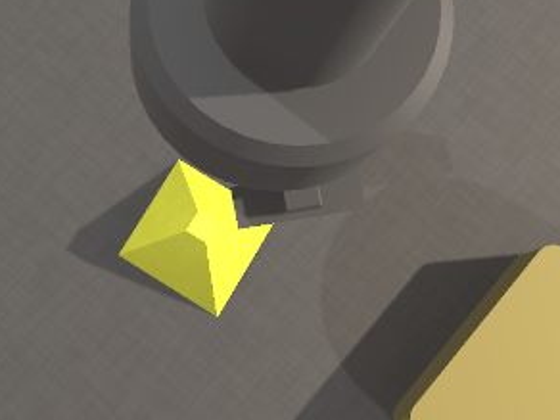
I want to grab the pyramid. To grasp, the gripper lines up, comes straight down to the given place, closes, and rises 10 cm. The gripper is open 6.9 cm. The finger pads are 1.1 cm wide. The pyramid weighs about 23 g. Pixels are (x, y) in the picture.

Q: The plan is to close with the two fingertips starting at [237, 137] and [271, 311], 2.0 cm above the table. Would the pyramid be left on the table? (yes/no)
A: yes
